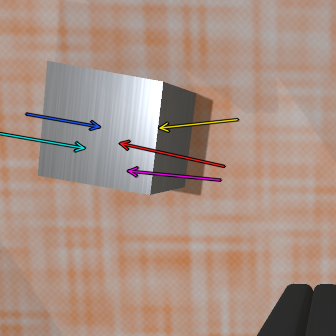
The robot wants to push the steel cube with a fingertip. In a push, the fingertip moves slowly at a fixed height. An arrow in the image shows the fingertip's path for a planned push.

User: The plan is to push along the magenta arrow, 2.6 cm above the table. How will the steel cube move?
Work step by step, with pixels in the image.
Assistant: The push goes from (220, 180) to (128, 171).
In the image, it goes mostly left.
The center of mass is at (123, 131). Projected to the push's height, it's at (114, 130).
The push's line passes below the center of mass.
Pushing left, below the center of mass, turns it clockwise.
Answer: It slides, and turns clockwise by about 30° (seen from above).
